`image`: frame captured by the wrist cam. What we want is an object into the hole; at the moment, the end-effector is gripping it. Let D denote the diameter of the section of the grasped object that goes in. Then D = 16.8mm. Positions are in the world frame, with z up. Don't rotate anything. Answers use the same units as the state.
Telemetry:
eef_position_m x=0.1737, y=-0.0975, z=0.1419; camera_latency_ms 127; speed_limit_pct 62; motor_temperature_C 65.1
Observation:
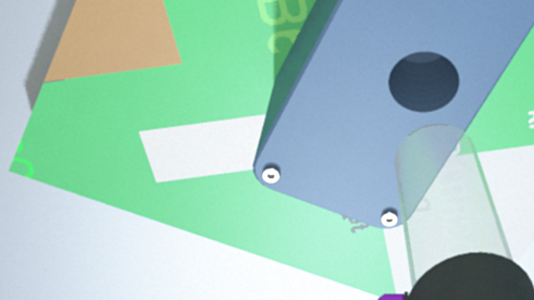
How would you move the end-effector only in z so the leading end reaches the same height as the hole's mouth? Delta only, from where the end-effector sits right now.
x=0.0000, y=0.0000, z=-0.0367
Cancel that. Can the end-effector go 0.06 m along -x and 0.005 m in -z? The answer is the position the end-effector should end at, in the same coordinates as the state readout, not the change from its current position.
x=0.1137, y=-0.0975, z=0.1369
